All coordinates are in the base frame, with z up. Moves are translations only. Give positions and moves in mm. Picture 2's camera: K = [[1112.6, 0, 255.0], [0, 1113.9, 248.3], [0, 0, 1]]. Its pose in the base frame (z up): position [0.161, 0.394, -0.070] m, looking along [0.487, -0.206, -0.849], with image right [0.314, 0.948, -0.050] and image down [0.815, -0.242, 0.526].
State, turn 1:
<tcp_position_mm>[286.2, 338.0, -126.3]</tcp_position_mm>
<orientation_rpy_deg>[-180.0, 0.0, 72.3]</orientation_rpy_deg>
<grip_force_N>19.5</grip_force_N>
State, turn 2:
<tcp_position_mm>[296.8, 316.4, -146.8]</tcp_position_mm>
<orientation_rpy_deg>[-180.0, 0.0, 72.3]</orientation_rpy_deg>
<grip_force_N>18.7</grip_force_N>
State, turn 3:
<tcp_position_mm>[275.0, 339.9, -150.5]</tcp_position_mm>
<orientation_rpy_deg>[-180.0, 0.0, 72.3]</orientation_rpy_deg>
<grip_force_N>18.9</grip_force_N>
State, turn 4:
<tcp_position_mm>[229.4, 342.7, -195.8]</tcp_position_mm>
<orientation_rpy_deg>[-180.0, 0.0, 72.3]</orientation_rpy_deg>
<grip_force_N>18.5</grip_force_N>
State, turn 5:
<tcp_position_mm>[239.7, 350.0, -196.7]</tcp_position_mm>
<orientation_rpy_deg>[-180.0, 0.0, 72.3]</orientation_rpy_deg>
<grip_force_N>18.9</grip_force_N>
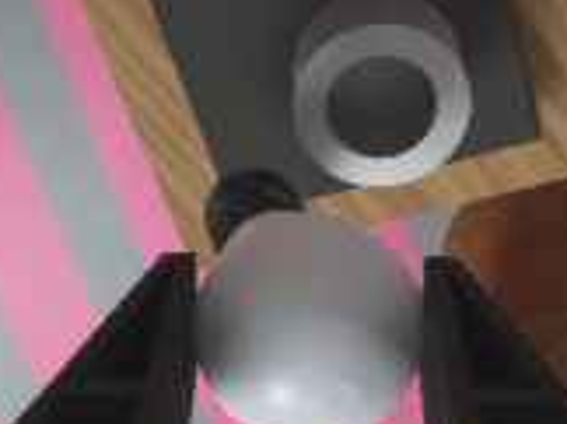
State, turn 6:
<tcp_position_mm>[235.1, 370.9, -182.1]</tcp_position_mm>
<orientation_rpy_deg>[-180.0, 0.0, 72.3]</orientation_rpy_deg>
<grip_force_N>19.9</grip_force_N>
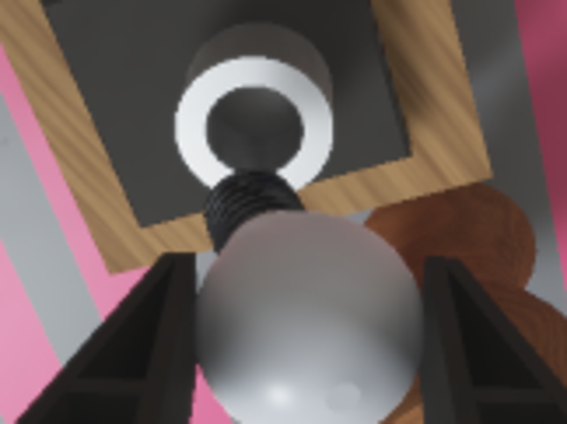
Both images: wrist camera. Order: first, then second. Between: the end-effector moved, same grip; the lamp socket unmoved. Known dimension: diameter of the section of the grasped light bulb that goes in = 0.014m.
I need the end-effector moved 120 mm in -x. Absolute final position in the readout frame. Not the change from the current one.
[115.1, 370.9, -182.1]
